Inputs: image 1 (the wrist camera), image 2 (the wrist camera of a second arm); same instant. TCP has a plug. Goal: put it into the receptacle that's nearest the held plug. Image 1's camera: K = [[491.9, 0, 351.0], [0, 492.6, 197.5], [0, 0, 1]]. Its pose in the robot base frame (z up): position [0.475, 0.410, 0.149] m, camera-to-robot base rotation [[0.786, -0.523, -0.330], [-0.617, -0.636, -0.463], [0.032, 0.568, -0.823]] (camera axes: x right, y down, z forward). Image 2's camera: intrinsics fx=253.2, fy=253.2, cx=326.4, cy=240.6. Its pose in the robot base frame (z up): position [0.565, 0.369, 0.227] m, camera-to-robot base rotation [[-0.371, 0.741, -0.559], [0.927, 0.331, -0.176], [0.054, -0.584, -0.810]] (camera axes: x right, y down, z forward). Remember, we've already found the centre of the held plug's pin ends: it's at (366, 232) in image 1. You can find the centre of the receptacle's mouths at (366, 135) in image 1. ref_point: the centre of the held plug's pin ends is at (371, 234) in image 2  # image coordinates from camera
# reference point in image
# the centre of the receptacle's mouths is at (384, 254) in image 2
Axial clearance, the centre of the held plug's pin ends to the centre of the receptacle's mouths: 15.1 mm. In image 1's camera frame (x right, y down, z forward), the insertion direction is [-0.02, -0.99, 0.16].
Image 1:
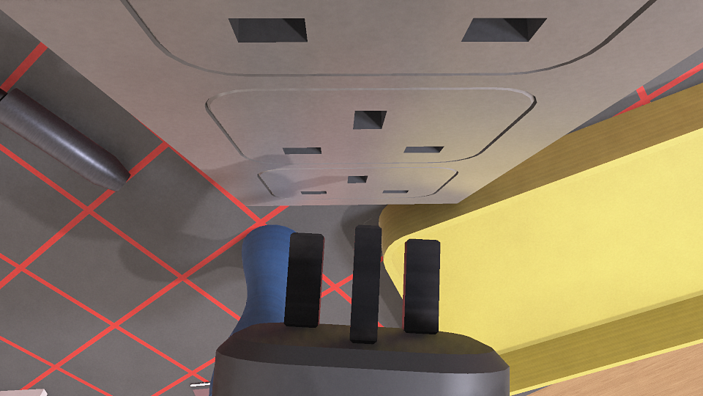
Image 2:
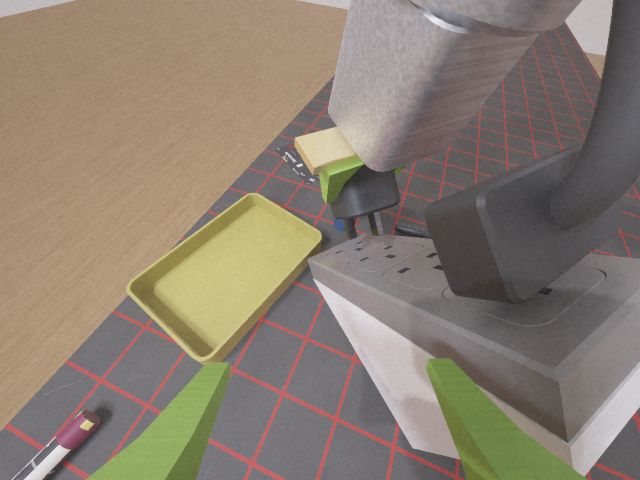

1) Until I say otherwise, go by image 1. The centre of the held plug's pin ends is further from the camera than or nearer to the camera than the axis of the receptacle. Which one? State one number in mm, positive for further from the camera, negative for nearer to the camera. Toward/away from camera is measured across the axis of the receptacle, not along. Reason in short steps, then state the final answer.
Image 1: tip at (366, 232), receptacle at (366, 135)
Image 2: tip at (371, 234), receptacle at (384, 254)
Let g be the gap along the axis, d the offset away from image 1's camera, and s the offset to the right in image 1
s ≈ -0.3 mm
In image 1 it looks 16.6 mm out along the axis: 0.96 g + 0.29 d = 16.6
In image 2 it looks -4.2 mm across the axis (right is positive): -0.57 d - 0.82 s = -4.2
Solving: g = 14.9 mm, d = 7.8 mm
=> 7.8
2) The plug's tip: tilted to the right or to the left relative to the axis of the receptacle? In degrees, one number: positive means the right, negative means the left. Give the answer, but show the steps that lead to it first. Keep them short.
Tip at (366, 232)
20 mm back along its center line: (360, 351)
If it were straight, that would be at (369, 352)
The difference has a component of 8.4 px to the left
At about 6.0 px/mm, that's 8.4 / 6.0 = 1.4 mm
Its tail end leans asin(1.4 / 20) = 4° that way, so its tip points to the right
=> 4
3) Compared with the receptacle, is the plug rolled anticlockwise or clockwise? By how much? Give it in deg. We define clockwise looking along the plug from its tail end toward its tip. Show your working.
Across its tip, its midline runs from (285, 227) to (448, 236)
Matched to the receptacle, that would run from (284, 227) to (447, 236)
So it's rolled about 2° anticlockwise
=> anticlockwise, 2°
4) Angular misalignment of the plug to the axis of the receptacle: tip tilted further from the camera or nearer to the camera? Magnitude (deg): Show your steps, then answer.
If it were straight, the plug would be seen about 85° from end-on
It's seen about 84° from end-on
Its tail end leans 85 - 84 = 1° nearer to the camera, so its tip points further from the camera
=> further, 1°
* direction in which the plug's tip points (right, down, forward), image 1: [0.05, -0.99, 0.16]
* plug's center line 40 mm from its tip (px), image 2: (359, 179)
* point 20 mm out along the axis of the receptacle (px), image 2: (376, 228)
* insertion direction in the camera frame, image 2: [0.32, 0.92, 0.21]
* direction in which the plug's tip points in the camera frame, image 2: [0.26, 0.95, 0.19]
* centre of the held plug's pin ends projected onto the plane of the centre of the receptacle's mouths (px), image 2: (377, 253)
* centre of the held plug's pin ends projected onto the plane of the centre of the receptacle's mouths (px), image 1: (364, 147)
